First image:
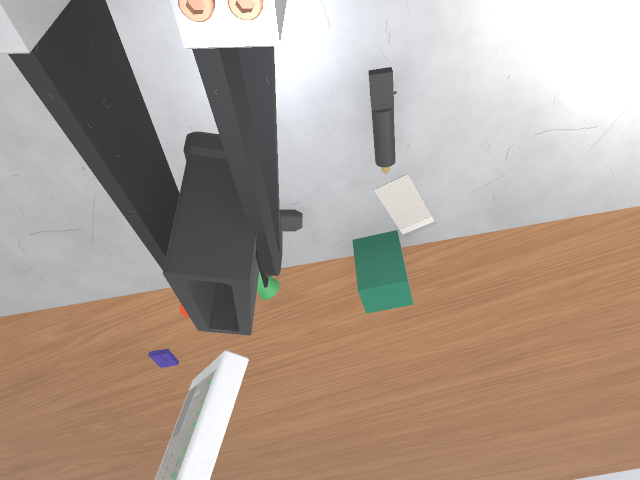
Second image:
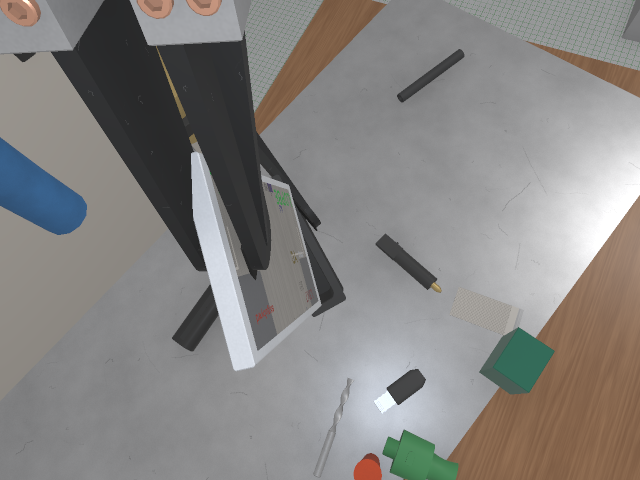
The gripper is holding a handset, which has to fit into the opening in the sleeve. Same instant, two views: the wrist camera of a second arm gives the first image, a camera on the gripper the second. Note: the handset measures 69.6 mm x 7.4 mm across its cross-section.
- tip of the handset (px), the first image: (216,370)
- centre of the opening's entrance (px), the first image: (217,311)
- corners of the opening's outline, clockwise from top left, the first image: (184,279), (231,284), (239,332), (209,329)
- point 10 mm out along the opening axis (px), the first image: (213,340)
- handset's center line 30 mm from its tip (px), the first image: (181,466)
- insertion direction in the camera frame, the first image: [0.06, -0.92, 0.38]
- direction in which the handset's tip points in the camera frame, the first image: [0.23, -0.84, 0.49]
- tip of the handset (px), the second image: (299,246)
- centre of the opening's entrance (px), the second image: (295,246)
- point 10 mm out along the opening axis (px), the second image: (295,246)
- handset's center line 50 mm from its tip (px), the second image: (272,251)
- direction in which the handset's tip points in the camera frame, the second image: [0.18, -0.02, 0.98]
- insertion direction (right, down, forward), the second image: [-0.03, -0.02, 1.00]
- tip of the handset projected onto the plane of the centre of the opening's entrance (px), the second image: (299,245)
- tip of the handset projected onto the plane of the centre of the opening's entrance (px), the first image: (224,312)
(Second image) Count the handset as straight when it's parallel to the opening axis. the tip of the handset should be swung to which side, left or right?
left
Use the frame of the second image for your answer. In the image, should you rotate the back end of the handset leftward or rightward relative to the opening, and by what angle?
Rightward, 12.4°
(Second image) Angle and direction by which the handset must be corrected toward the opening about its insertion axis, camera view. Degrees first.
13.3° counterclockwise
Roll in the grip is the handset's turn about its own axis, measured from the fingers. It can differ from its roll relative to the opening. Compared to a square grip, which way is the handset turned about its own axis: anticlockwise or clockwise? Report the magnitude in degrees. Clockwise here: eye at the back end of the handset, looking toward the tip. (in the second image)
anticlockwise, 13.9°
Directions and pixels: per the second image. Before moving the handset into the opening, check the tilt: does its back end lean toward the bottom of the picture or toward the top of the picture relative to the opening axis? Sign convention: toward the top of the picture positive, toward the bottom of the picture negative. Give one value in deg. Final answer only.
-0.3
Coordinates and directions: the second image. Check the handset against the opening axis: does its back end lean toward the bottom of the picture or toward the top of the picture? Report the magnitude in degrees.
down, 0.3°
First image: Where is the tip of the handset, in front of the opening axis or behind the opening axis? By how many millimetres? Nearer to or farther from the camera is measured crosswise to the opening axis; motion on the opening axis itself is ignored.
0 mm
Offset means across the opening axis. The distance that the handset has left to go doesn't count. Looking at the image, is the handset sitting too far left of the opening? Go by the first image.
No
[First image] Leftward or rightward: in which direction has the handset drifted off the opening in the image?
Rightward
